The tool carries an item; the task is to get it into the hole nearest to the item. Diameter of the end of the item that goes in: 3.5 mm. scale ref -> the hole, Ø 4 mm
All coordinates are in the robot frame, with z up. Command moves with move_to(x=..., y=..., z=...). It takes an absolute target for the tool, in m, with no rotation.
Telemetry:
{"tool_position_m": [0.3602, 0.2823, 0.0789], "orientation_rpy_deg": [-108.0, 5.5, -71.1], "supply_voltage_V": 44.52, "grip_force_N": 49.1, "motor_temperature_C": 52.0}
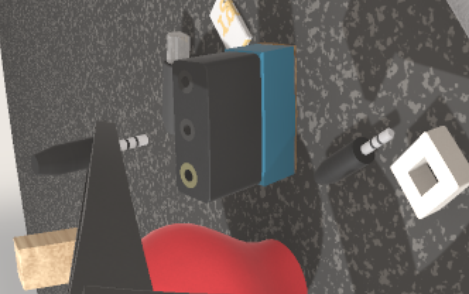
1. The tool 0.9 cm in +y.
move_to(x=0.3602, y=0.2913, z=0.0789)
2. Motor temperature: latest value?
52.0 C
